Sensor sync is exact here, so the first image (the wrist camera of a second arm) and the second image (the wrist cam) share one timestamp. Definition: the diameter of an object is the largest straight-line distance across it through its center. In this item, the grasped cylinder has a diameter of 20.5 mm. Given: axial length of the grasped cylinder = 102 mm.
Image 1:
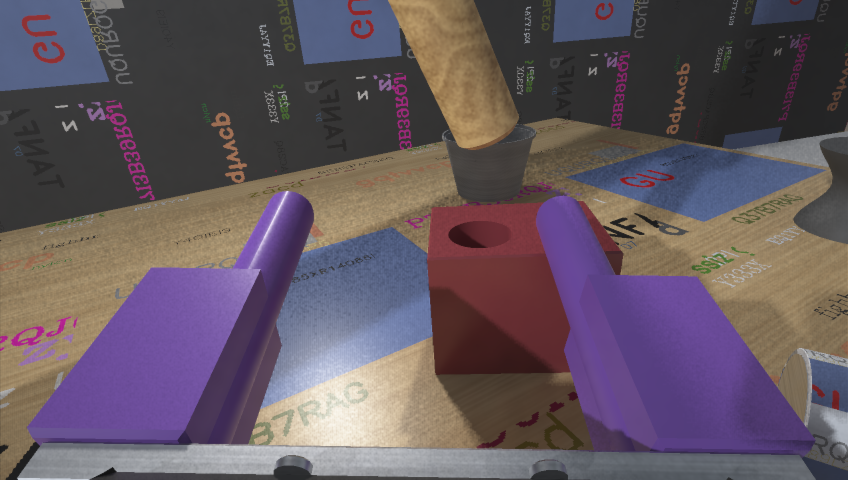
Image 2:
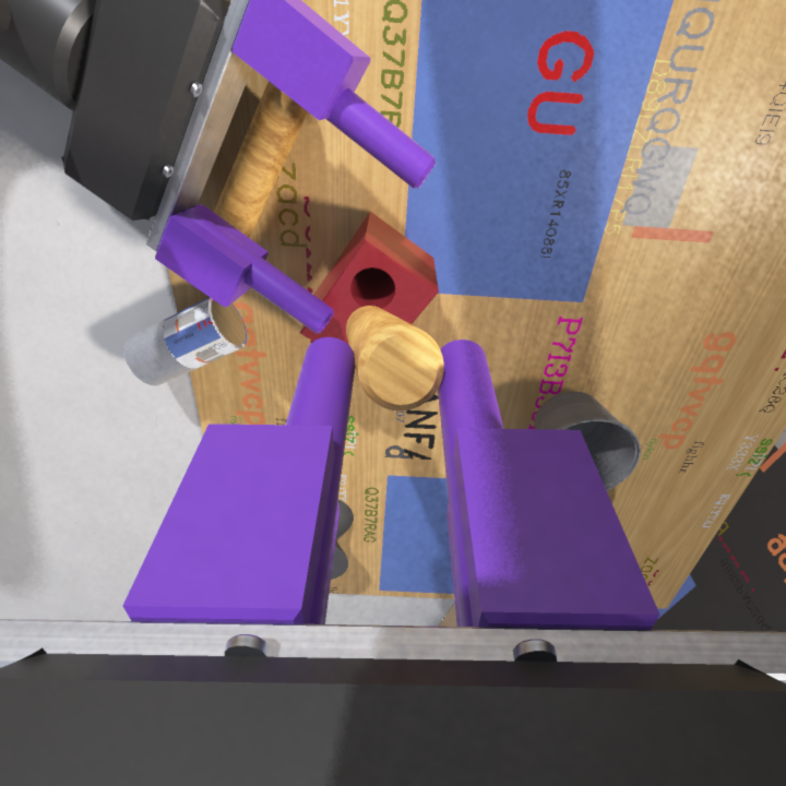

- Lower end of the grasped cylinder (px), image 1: (489, 135)
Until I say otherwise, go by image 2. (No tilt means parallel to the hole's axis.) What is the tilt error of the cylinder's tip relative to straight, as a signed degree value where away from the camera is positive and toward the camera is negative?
+23°
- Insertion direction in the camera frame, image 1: [0.07, 0.89, 0.44]
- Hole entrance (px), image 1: (479, 233)
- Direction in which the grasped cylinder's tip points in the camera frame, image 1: [0.45, 0.75, 0.48]
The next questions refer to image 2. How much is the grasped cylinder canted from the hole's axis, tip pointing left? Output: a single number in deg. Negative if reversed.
5
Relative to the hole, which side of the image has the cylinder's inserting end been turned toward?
Left
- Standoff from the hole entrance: 32.8 mm
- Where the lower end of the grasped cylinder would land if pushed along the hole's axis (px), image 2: (373, 297)
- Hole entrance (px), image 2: (372, 289)
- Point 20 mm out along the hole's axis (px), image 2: (370, 307)
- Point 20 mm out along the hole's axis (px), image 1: (479, 177)
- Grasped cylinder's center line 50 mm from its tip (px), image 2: (380, 343)
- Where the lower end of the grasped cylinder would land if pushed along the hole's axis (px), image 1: (489, 230)
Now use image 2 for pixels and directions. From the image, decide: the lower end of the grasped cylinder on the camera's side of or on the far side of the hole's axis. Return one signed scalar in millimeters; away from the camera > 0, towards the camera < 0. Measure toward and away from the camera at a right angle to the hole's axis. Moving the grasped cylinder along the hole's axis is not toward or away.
4.4
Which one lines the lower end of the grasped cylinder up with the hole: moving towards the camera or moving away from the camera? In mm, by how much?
Towards, 4.4 mm
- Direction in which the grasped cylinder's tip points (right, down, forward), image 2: [-0.12, -0.21, 0.97]
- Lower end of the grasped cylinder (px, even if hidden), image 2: (369, 329)
